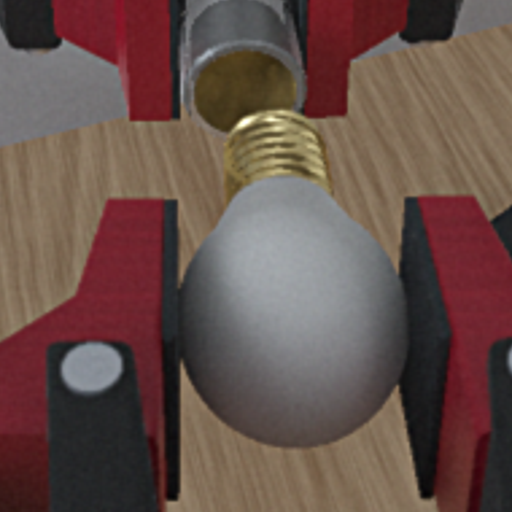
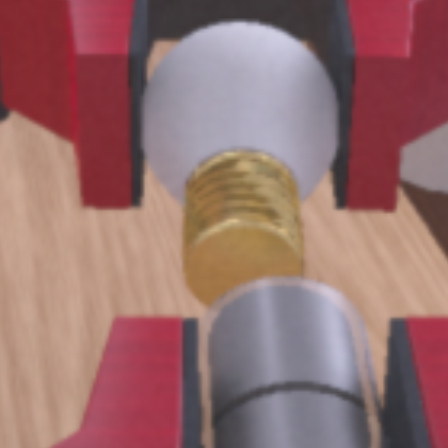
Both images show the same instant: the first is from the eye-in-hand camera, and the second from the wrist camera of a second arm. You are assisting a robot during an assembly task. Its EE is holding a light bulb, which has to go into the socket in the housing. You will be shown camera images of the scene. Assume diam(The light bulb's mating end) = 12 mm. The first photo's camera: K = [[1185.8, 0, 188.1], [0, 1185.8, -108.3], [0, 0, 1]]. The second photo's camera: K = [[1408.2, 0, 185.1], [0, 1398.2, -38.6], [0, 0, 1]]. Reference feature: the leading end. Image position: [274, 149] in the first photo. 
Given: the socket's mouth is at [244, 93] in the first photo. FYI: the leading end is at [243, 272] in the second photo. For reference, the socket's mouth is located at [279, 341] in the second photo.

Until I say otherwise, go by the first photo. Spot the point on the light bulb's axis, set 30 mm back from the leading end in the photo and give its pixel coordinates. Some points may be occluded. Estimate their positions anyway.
[295, 356]

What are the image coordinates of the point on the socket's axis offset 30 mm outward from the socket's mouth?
[269, 275]

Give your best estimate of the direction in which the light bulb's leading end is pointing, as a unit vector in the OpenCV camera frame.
[0.00, -0.44, 0.90]

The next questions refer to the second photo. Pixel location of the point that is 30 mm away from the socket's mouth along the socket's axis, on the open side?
[257, 150]

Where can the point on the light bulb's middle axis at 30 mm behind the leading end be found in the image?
[238, 100]

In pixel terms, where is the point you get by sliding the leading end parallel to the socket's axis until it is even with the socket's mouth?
[250, 345]

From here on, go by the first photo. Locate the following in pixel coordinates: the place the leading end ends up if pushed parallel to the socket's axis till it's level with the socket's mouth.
[265, 95]

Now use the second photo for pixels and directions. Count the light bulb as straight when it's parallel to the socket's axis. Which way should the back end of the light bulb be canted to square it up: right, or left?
It should be canted left.

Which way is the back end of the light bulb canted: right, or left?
It's canted right.
